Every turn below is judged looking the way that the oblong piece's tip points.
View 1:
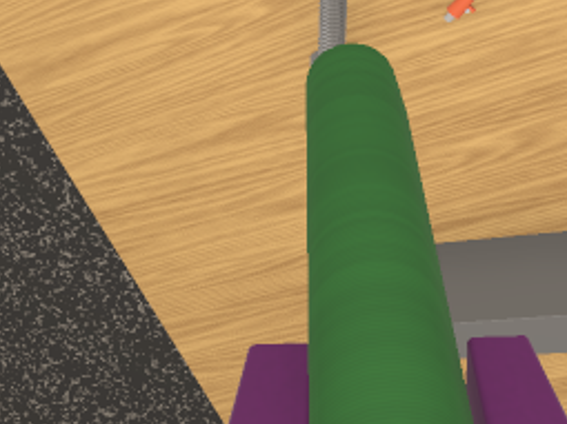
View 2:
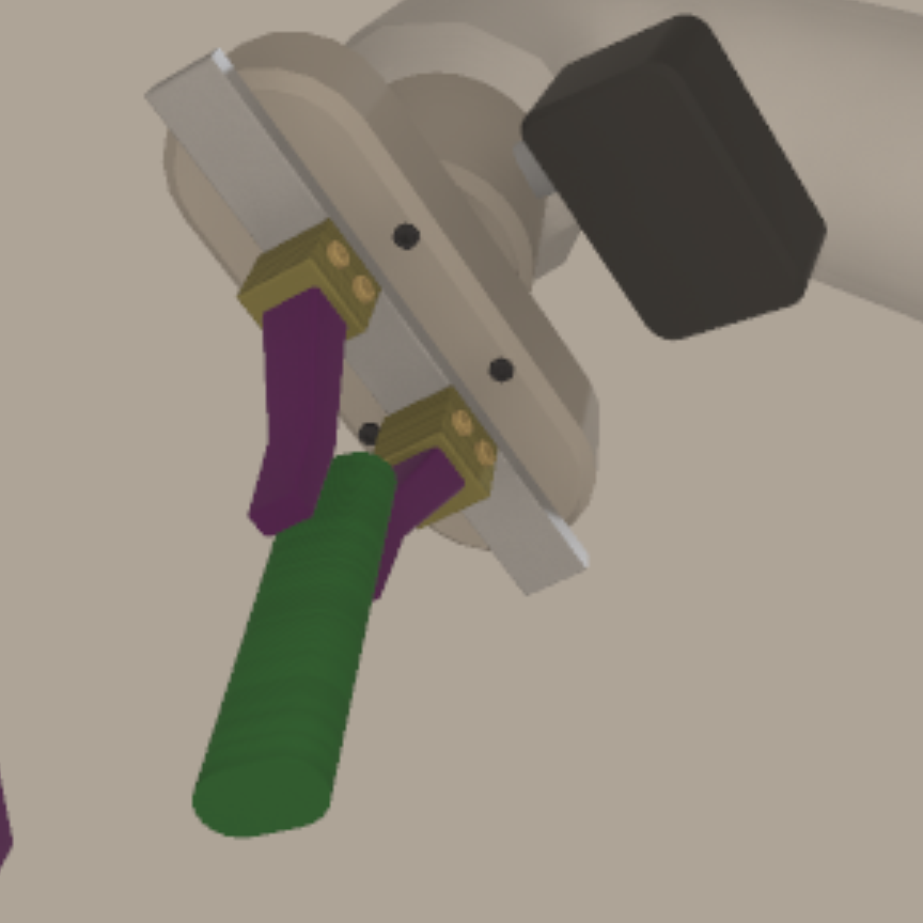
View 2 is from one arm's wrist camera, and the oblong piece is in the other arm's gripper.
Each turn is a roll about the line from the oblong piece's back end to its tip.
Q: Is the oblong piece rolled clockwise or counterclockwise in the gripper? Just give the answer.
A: counterclockwise
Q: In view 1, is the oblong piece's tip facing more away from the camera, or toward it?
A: away
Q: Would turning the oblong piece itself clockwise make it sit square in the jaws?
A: yes
